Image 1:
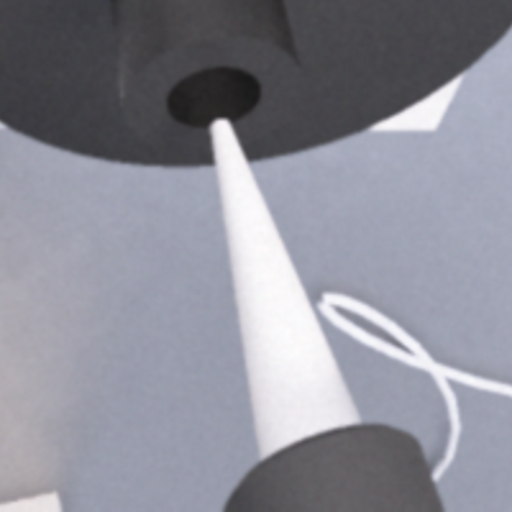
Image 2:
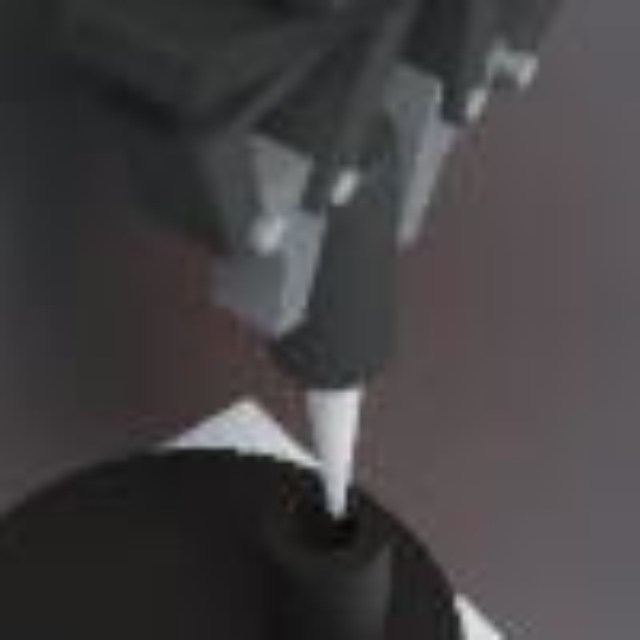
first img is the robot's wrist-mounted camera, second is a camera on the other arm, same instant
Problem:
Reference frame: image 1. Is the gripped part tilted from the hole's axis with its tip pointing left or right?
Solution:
Left
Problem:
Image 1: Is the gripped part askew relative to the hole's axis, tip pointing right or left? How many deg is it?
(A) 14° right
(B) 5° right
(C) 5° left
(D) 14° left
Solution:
C
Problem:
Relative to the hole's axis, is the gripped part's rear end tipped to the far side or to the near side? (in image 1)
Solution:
Near side
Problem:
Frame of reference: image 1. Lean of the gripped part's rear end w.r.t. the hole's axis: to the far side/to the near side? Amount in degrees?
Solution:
Near side, 2°
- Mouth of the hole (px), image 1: (214, 98)
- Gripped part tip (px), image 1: (219, 126)
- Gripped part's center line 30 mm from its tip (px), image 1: (291, 373)
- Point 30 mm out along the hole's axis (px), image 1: (257, 340)
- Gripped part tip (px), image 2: (336, 510)
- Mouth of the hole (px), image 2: (324, 526)
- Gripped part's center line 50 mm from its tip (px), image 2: (331, 297)
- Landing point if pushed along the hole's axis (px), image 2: (336, 532)
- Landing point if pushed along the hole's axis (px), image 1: (212, 85)
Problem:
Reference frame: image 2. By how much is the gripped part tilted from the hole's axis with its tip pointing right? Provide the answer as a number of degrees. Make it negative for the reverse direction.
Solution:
1
